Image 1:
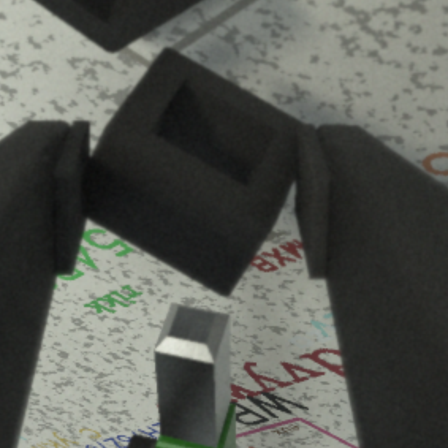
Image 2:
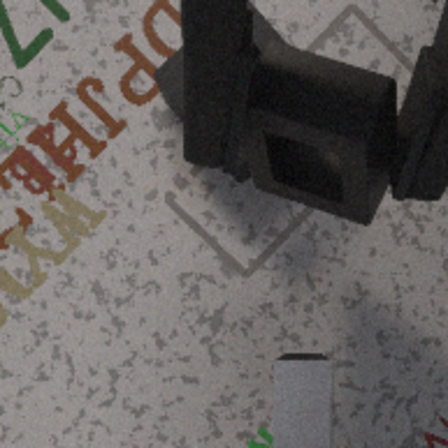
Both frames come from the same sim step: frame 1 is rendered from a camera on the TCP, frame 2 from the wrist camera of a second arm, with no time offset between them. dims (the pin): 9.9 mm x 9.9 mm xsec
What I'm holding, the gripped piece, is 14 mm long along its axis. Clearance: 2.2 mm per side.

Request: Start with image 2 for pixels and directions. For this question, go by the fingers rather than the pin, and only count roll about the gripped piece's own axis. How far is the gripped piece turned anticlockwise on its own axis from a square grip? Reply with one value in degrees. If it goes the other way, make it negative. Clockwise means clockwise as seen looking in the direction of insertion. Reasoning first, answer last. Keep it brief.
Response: Across its leading end, its midline runs from (243, 148) to (367, 189)
Square in the fingers, that would run from (242, 134) to (365, 201)
So it's rolled about 19° clockwise
=> -19

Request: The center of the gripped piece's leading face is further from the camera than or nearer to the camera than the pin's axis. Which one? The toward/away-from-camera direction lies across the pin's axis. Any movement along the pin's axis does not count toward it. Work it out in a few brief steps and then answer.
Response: Image 2: leading end at (304, 168), pin at (304, 357)
Image 1: leading end at (175, 201), pin at (192, 325)
Let g be the gap along the axis, d the offset away from image 2's camera, and s the offset to the right in image 2
s ≈ -0.3 mm
In image 2 it looks 33.3 mm out along the axis: 0.97 g - 0.25 d = 33.3
In image 1 it looks 16.6 mm out along the axis: 0.62 g + 0.76 d - 0.18 s = 16.6
Solving: g = 33.0 mm, d = -5.2 mm
=> nearer

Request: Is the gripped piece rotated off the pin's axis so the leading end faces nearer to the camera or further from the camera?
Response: nearer

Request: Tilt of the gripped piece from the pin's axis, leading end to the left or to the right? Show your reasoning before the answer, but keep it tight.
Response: Leading end at (304, 168)
10 mm back along its center line: (327, 124)
If it were straight, that would be at (305, 115)
The difference has a component of 22.1 px to the right
At about 5.59 px/mm, that's 22.1 / 5.59 = 4.0 mm
Its rear end leans asin(4.0 / 10) = 24° that way, so its leading end points to the left
=> left

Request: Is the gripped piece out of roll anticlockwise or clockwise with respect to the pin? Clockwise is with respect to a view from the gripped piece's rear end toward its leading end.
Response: clockwise

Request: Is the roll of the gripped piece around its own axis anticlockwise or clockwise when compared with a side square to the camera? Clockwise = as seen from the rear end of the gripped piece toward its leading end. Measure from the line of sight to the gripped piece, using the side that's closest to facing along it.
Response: clockwise
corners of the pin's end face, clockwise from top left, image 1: (178, 305), (216, 313), (206, 344), (167, 336)
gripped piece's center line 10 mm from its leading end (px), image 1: (204, 151)
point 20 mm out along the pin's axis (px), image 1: (188, 239)
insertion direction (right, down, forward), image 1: [0.03, 0.78, 0.62]
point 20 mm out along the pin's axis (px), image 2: (305, 250)
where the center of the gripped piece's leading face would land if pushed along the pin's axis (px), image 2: (303, 350)
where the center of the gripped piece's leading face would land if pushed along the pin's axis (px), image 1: (183, 351)
